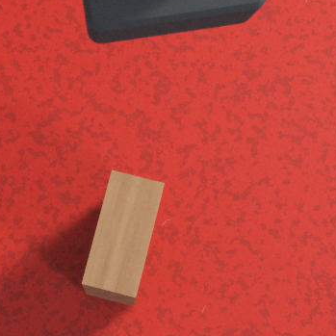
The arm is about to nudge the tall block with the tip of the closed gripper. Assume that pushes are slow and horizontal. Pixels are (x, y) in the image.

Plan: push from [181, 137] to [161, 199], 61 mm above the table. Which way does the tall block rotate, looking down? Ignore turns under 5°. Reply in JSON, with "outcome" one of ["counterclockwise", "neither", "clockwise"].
{"outcome": "clockwise"}
